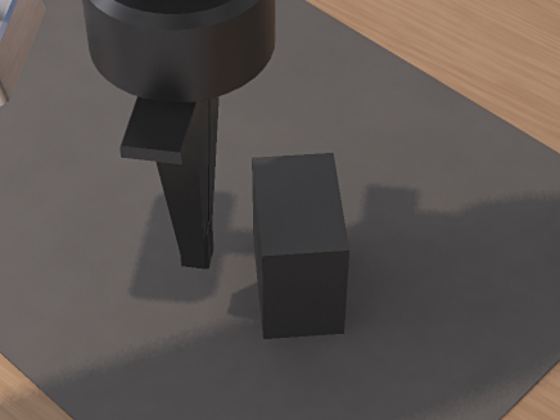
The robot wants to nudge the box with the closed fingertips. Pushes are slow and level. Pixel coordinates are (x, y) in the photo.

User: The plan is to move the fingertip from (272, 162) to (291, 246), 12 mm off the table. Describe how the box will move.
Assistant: It slides along with almost no turn.
